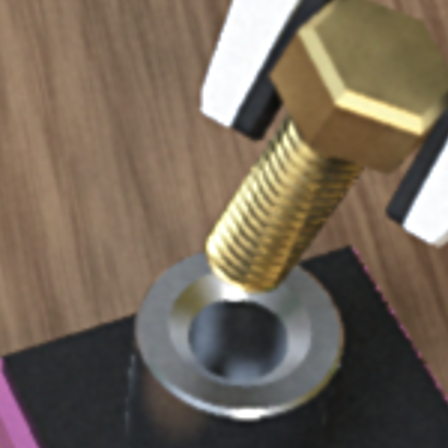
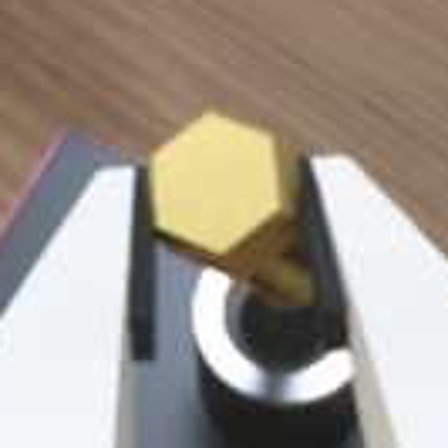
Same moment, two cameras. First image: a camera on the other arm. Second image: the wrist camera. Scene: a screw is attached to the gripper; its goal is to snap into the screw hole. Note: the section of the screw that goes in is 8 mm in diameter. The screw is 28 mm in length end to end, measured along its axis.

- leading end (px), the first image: x=244, y=259
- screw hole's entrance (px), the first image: x=240, y=327
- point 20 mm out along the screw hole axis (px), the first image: x=264, y=187
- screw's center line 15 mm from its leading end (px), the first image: x=315, y=157
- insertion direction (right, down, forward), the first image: [-0.13, 0.62, 0.77]
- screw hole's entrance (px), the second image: x=282, y=313
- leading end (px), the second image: x=288, y=270
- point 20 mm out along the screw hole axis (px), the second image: x=281, y=222
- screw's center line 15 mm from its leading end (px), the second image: x=252, y=226
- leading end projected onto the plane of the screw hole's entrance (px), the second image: x=288, y=312
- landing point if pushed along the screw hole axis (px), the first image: x=233, y=323

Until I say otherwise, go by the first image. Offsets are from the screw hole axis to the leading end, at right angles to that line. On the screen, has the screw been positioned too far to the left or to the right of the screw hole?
It has been positioned too far to the left.

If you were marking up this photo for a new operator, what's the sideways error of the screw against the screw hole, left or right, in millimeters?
Left, 1 mm

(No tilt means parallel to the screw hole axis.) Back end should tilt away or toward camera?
toward

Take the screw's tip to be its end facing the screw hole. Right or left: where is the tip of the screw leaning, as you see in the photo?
left

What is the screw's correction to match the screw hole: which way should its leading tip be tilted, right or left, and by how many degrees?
Right, 17 degrees

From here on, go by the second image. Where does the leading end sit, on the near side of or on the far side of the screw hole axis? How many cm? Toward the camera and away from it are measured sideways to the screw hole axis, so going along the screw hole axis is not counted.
0.0 cm

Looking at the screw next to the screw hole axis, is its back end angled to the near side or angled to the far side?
near side

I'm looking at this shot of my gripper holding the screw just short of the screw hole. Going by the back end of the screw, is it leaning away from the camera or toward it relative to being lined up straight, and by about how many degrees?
Toward the camera, 11°

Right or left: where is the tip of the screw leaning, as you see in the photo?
right

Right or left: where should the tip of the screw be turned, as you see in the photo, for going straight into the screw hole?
left
